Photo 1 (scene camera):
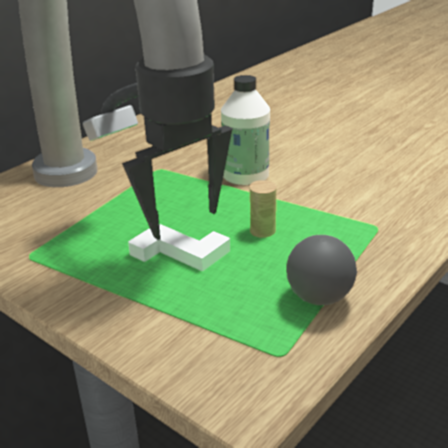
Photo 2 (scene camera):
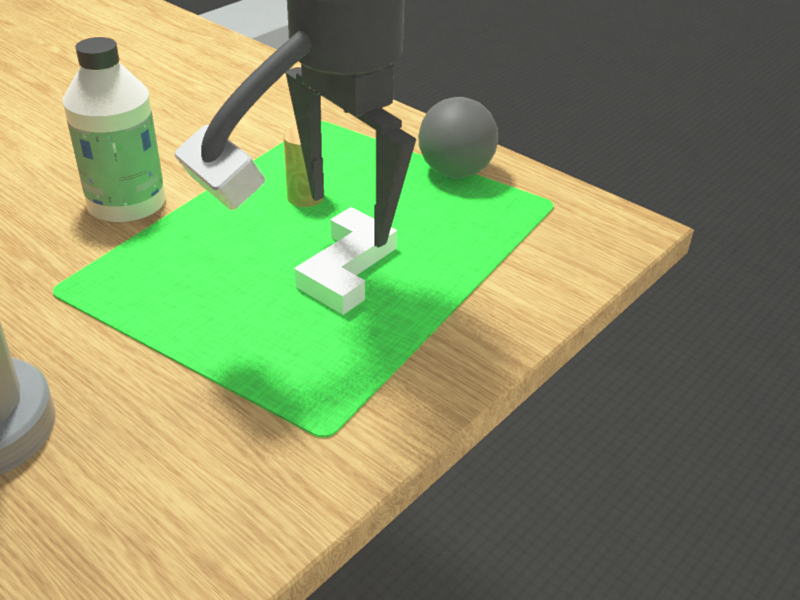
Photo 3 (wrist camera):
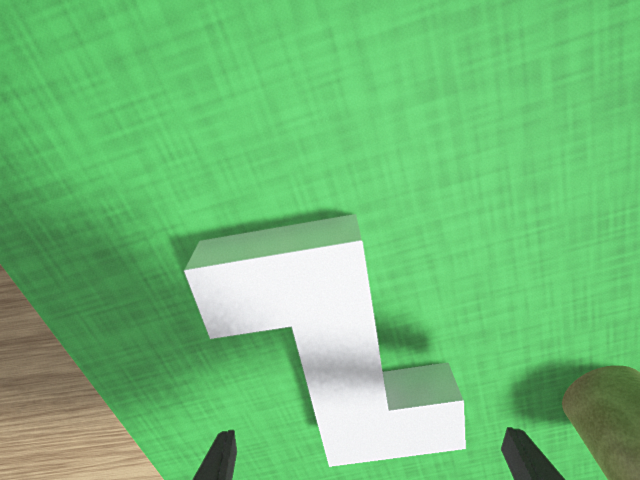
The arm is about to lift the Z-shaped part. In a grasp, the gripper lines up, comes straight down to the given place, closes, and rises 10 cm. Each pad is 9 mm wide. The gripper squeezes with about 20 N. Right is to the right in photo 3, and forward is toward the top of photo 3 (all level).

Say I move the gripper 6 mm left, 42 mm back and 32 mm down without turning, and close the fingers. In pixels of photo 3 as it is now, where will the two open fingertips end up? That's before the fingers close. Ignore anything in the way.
[244, 442] and [434, 440]

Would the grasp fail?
Yes.

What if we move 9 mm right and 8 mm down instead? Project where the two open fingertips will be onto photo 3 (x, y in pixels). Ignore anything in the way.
[269, 414] and [520, 412]

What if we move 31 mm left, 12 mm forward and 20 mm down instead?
[141, 356] and [385, 354]

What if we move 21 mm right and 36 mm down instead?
[311, 349] and [520, 348]

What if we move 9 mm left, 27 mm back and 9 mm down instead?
[220, 474] and [448, 472]
